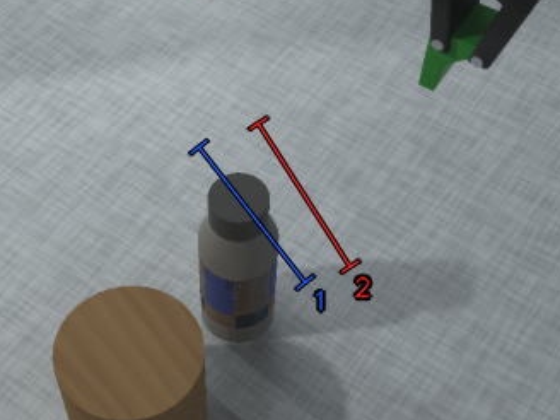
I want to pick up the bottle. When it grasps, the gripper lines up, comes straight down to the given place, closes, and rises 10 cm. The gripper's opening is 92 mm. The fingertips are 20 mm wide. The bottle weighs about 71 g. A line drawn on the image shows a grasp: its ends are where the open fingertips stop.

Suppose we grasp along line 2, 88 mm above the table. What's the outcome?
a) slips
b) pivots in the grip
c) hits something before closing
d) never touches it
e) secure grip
d
